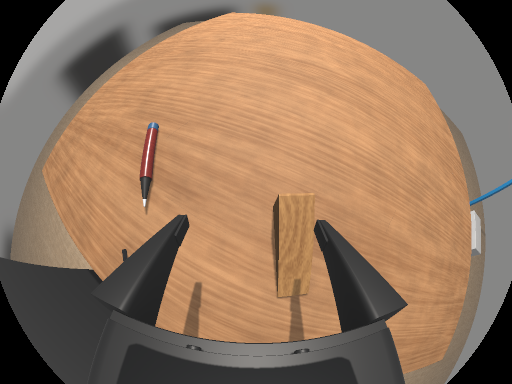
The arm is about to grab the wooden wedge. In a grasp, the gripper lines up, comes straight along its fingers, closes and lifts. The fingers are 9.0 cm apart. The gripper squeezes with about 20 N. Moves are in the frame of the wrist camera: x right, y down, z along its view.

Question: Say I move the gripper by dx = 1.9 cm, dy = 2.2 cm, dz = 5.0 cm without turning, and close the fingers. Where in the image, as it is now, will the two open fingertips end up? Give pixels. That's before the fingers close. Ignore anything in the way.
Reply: (226, 234) and (314, 235)

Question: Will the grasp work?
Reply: Yes.

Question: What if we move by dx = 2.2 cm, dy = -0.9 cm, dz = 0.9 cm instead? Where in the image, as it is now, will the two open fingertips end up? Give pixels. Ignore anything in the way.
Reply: (220, 207) and (336, 210)

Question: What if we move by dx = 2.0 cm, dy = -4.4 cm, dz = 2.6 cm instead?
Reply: (222, 163) and (325, 168)

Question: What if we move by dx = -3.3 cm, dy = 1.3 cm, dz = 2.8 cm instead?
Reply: (169, 227) and (266, 234)
